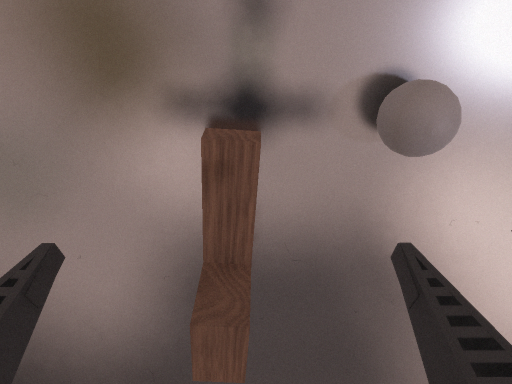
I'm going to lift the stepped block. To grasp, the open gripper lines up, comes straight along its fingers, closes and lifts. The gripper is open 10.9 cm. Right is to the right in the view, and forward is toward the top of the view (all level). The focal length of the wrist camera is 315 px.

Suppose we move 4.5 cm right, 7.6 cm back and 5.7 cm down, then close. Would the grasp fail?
Yes
